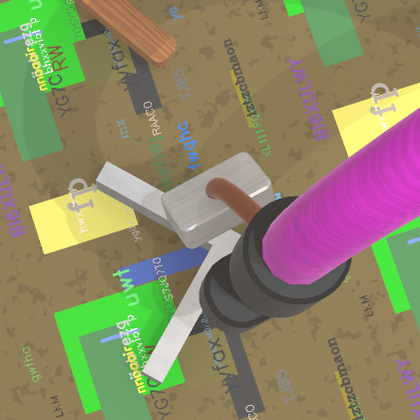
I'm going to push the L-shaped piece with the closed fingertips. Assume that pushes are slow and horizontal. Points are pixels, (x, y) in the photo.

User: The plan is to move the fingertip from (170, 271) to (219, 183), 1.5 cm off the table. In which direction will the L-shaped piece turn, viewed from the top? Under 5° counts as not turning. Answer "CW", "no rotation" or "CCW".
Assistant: no rotation
